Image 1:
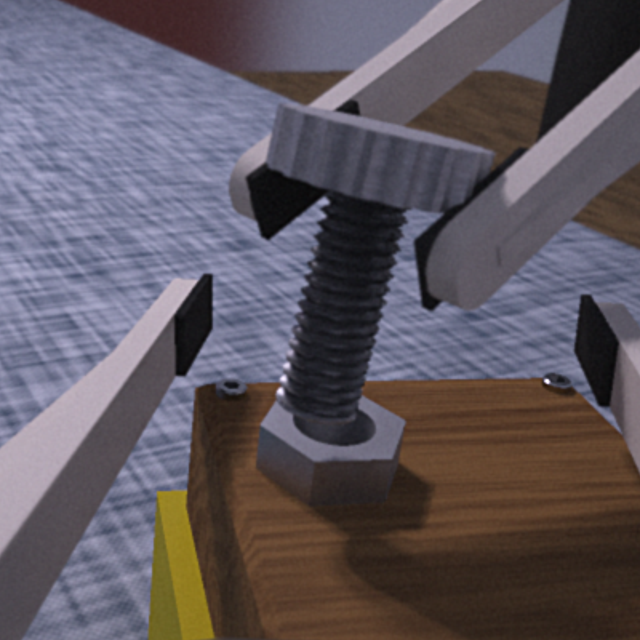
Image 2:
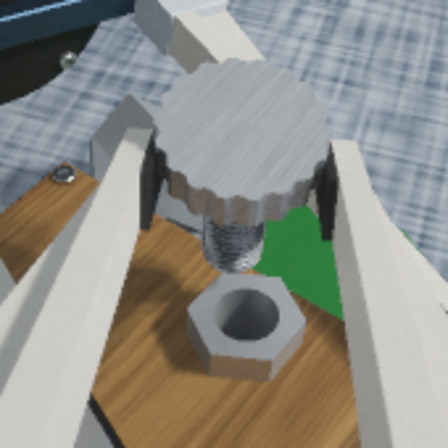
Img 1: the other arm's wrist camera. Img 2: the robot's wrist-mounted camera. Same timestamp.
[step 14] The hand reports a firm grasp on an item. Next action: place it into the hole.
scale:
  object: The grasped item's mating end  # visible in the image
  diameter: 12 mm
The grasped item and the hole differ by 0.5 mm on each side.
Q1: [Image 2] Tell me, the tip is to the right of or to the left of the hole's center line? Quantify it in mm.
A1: Left, 4 mm

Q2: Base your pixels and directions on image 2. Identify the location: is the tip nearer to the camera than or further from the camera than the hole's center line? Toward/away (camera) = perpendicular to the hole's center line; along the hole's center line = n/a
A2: Further

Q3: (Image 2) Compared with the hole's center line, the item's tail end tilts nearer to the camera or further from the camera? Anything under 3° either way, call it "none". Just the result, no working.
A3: Nearer

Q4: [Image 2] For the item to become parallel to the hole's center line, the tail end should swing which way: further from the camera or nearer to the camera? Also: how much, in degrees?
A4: Further, 10.9°

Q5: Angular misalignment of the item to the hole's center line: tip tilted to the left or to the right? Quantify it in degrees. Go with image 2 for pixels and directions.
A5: Left, 1.1°
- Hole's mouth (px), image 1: (334, 422)
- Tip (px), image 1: (315, 408)
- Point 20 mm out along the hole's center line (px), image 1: (351, 304)
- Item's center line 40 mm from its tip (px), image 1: (386, 127)
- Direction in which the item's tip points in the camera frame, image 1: [-0.21, 0.95, 0.24]
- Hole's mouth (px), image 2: (246, 314)
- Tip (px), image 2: (231, 248)
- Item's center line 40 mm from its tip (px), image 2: (242, 124)
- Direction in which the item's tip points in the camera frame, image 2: [0.07, 0.60, 0.80]
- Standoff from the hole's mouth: 8 mm
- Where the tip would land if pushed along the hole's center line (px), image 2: (230, 274)
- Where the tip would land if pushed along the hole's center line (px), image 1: (308, 455)

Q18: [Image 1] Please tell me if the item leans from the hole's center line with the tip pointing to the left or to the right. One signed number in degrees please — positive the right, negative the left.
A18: -5.9

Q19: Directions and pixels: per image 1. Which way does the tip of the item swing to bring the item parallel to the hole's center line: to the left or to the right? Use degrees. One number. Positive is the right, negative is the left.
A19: 5.9
